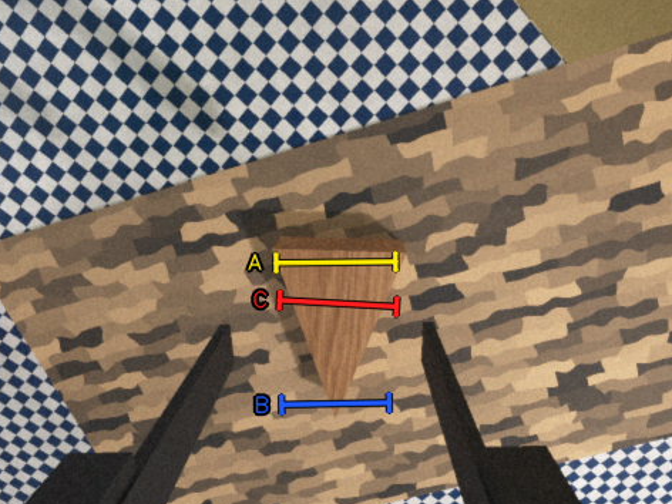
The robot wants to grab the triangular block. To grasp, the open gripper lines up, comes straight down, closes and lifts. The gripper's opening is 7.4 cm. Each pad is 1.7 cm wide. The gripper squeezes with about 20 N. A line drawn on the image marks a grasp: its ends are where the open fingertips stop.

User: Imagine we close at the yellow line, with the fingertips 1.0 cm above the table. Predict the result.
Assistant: A finger hits the triangular block on the way in.
